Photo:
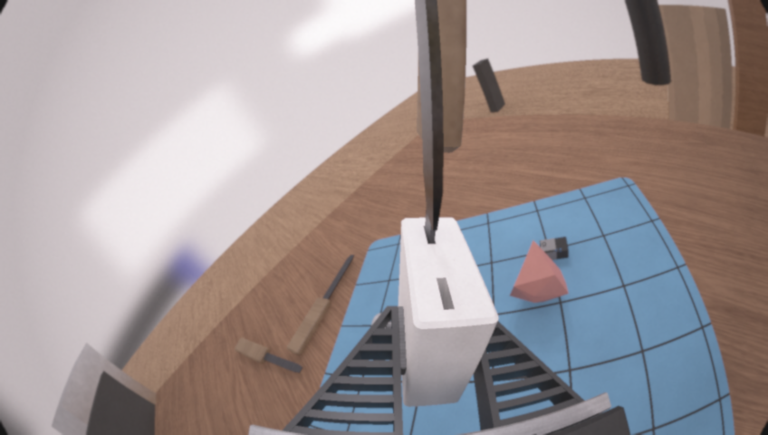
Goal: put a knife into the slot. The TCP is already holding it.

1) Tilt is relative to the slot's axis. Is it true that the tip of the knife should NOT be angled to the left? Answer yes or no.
no
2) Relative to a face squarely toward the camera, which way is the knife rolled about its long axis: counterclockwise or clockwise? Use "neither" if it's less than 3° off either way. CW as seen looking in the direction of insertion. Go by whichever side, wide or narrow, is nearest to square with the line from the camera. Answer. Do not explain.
Counterclockwise
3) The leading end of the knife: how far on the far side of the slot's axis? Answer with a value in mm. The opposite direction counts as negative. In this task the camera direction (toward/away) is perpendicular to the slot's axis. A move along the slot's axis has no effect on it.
-3
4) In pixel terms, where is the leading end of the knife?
(431, 221)
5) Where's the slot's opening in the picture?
(444, 292)
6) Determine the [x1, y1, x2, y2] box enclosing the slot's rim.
[436, 277, 454, 310]
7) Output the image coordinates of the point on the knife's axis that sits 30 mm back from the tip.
(428, 54)
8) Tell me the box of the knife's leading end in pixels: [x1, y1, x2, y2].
[426, 212, 437, 230]
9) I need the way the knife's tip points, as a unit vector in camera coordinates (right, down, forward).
[0.07, 0.88, 0.48]
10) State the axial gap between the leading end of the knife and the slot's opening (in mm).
21 mm
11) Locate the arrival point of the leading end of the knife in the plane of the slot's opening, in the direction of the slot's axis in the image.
(423, 298)
